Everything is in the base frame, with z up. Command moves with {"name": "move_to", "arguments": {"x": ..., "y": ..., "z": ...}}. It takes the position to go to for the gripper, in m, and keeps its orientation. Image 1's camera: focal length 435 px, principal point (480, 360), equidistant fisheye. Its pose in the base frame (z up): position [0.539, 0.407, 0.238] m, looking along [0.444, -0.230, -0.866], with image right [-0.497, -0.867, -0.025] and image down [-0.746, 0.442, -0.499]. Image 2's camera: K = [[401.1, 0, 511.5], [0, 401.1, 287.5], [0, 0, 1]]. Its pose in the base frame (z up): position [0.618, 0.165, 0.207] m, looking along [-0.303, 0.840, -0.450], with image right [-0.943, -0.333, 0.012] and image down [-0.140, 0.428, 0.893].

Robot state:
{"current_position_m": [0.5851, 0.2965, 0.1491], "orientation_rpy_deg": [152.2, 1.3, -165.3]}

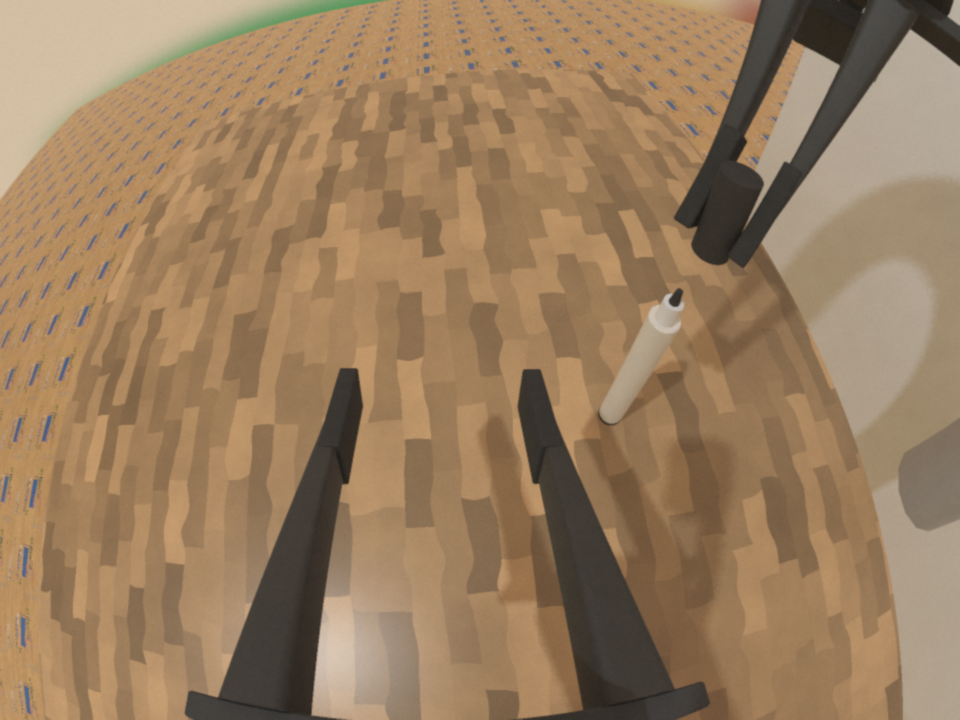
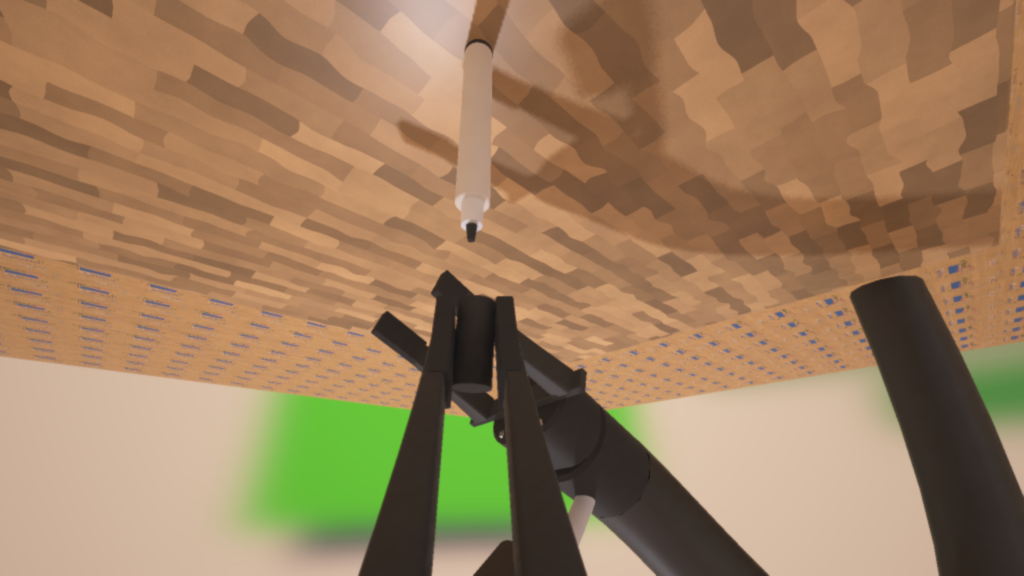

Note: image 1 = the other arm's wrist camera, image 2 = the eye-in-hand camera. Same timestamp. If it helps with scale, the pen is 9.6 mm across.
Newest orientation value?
[152.2, 1.3, -165.3]
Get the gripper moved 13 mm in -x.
{"name": "move_to", "arguments": {"x": 0.5721, "y": 0.2965, "z": 0.1491}}
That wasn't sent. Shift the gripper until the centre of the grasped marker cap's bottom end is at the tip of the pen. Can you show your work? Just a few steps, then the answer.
Now at [0.5851, 0.2965, 0.1491]
Move by [0.0035, -0.0008, -0.0261]
x: 0.5851 + 0.0035 = 0.5886
y: 0.2965 - 0.0008 = 0.2957
z: 0.1491 - 0.0261 = 0.1230
So: {"name": "move_to", "arguments": {"x": 0.5886, "y": 0.2957, "z": 0.1230}}
